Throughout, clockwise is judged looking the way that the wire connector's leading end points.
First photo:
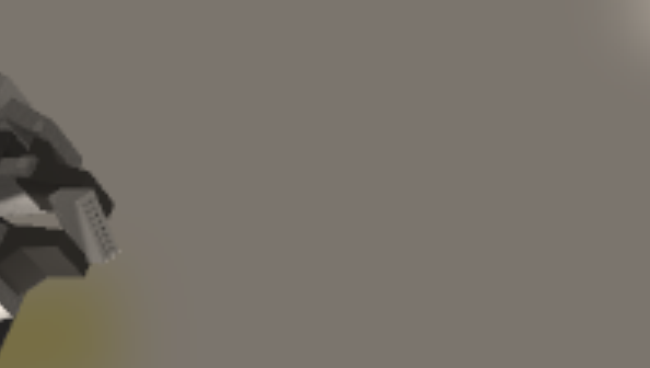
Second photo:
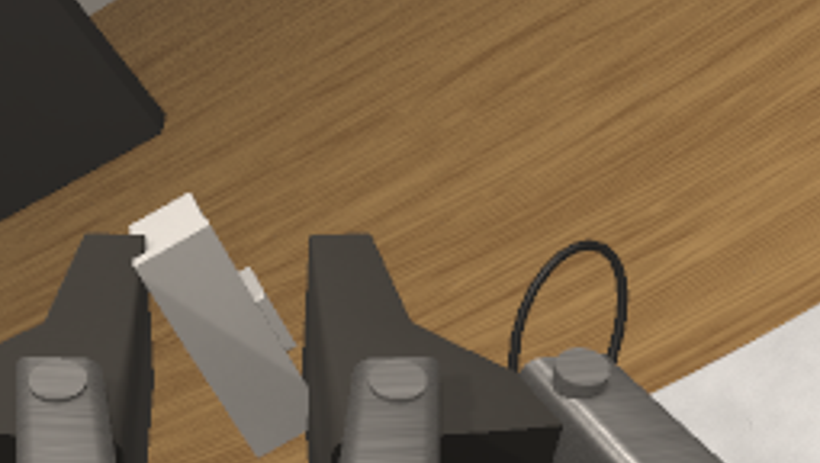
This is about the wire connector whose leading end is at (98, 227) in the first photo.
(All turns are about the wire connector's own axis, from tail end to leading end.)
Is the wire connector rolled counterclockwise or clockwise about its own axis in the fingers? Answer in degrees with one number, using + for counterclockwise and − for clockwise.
29
